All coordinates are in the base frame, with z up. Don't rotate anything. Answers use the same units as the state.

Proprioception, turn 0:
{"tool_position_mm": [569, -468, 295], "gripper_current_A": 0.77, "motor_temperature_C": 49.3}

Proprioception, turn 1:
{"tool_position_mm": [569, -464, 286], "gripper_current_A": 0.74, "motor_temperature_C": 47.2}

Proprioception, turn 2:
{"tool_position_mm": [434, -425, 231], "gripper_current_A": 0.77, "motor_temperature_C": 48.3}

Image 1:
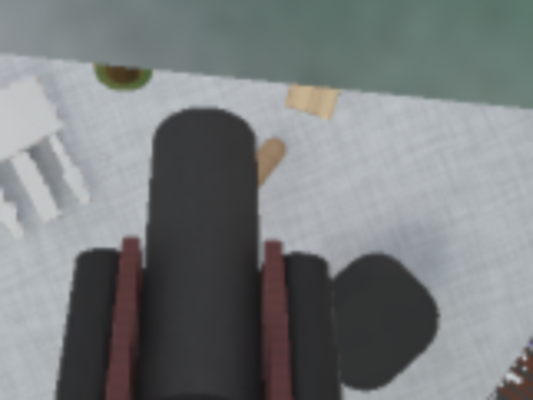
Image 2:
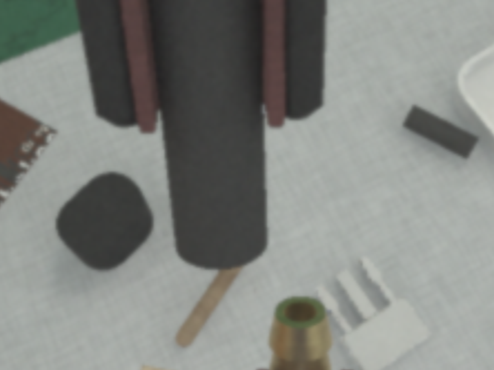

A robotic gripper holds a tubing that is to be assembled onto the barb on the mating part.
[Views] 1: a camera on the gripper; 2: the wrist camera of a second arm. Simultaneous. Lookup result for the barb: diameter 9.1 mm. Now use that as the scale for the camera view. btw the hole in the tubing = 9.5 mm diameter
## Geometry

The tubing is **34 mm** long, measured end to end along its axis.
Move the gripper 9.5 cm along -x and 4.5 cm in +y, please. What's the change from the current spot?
[-95, 45, 0]
